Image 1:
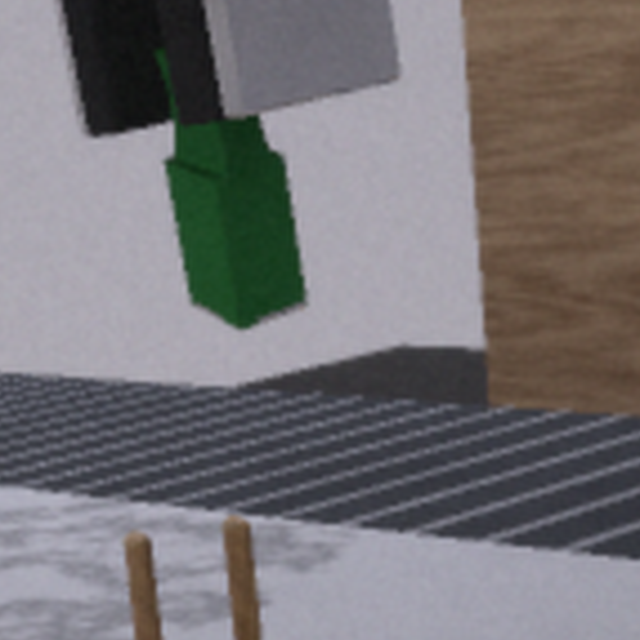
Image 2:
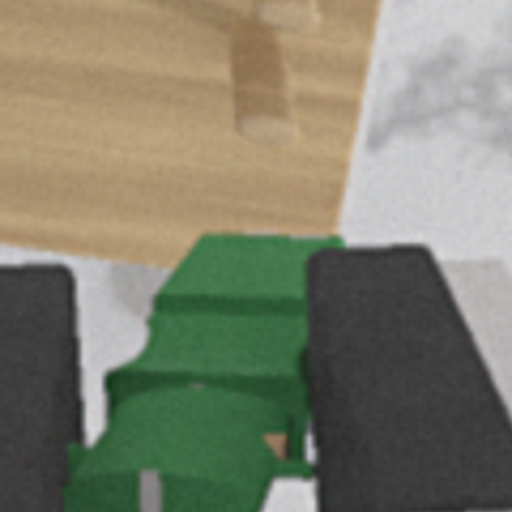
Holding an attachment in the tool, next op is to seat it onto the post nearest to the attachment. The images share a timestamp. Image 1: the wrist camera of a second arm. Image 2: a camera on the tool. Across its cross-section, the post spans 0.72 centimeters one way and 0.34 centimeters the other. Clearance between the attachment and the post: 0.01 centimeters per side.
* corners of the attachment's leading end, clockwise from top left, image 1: [189, 305], [256, 280], [310, 306], [240, 332]

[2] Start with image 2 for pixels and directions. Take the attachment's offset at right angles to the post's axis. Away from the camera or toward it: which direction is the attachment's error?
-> Away from the camera.

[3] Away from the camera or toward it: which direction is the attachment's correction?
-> Toward the camera.
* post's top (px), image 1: [235, 519]
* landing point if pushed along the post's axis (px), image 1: [269, 513]
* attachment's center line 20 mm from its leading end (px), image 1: [222, 155]

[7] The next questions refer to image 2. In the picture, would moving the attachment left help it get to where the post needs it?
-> No
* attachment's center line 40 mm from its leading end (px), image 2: [182, 458]
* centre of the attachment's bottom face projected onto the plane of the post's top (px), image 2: [260, 171]
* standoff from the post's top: 2.73 cm
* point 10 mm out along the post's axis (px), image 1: [227, 444]

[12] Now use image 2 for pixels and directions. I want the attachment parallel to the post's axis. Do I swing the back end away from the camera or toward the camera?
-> away

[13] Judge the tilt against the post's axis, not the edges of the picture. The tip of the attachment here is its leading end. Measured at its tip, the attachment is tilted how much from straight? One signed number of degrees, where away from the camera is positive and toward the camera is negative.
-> +11°

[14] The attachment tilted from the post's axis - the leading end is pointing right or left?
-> right

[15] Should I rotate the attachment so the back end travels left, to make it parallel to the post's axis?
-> no

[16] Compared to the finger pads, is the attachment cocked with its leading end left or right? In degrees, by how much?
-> right, 12°
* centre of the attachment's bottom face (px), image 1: [248, 306]

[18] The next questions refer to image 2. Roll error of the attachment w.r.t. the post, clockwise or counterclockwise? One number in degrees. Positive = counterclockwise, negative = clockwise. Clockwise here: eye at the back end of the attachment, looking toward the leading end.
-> 12

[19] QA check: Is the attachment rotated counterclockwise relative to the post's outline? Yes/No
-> Yes
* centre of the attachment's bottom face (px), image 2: [274, 285]
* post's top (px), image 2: [267, 133]

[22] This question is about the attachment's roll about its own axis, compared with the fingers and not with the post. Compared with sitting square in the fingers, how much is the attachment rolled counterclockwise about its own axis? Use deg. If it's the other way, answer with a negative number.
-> -1
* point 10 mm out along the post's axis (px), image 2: [272, 168]
